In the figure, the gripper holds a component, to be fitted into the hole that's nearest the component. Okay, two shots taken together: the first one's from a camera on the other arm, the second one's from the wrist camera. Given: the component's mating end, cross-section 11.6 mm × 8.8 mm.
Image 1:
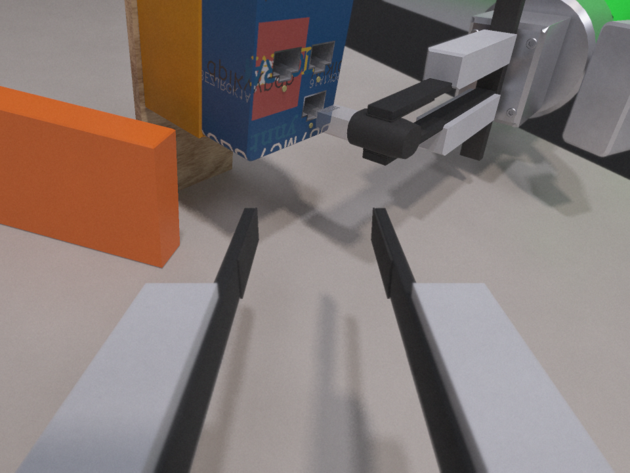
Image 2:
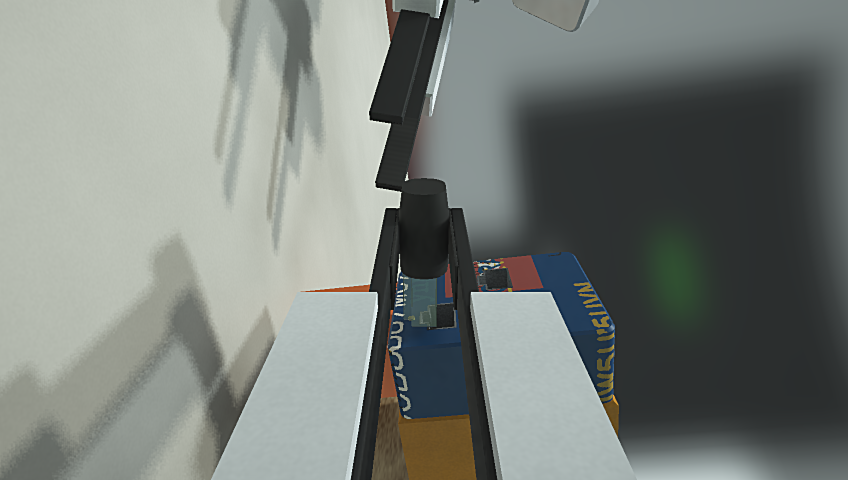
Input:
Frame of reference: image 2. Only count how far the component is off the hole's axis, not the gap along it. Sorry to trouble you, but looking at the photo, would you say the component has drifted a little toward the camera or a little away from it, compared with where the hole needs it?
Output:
toward

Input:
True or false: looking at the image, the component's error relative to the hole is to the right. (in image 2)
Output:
False

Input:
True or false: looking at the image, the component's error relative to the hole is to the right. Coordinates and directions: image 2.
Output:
False

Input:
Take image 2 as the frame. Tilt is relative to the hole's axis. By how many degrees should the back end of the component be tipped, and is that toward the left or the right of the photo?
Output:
7°, toward the left.
